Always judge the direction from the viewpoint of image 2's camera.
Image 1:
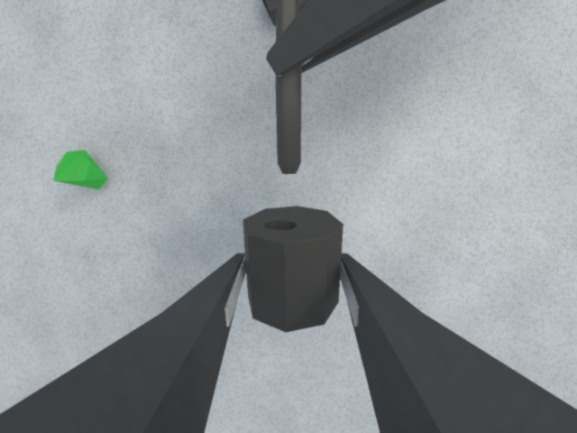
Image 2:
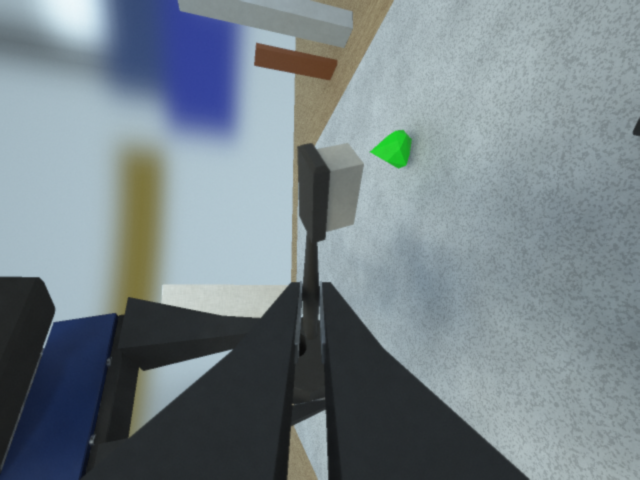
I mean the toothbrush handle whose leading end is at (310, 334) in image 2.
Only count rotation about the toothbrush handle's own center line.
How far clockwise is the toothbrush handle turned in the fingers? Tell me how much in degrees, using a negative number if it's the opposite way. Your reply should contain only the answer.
-21

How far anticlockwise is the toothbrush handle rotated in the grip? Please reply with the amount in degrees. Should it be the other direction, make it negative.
21
